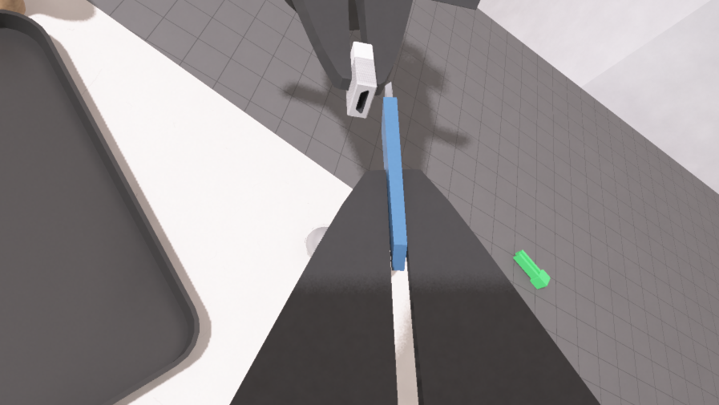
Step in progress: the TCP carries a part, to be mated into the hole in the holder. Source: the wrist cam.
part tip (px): [387, 94]
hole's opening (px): [361, 101]
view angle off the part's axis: 24°
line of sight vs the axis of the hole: 39°
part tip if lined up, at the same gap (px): [362, 103]
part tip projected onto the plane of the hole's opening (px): [387, 92]
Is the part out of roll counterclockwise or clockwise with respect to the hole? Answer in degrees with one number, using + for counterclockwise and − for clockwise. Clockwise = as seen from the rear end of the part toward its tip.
12
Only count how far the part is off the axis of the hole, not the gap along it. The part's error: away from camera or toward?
Toward the camera.
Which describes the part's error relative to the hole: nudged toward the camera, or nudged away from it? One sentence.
It's nudged toward the camera.
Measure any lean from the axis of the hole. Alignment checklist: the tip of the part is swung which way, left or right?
right
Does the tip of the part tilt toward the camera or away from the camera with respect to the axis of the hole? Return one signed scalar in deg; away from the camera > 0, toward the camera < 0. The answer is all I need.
15
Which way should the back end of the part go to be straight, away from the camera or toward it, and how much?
Away from the camera, 15 degrees.
